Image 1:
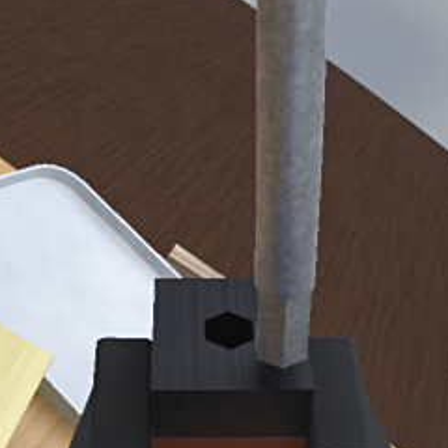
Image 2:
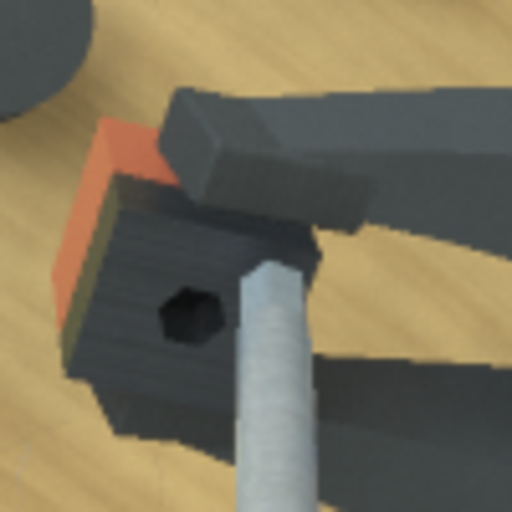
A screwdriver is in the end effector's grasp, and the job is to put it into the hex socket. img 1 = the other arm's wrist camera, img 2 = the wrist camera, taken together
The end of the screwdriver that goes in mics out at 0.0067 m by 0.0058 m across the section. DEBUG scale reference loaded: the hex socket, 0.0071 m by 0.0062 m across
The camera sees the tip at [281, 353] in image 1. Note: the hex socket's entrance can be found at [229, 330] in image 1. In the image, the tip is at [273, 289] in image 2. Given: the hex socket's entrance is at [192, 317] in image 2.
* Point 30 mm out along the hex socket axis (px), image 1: [240, 117]
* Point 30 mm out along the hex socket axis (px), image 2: [229, 475]
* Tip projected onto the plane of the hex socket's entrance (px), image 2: [270, 280]
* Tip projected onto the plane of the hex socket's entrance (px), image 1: [279, 364]

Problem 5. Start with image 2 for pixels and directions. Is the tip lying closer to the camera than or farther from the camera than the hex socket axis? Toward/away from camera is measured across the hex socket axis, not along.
Closer

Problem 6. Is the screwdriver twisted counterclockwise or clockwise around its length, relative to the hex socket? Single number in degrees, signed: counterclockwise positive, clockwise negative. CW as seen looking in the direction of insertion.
-3

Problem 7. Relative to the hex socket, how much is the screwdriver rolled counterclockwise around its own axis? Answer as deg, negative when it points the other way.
-3

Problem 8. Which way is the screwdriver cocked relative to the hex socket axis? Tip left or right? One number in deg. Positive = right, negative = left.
7

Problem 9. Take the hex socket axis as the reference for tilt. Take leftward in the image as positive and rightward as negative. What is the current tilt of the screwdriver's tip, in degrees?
-7°

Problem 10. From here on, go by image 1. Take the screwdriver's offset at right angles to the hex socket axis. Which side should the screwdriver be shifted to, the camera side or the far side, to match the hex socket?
The far side, 5.2 mm.
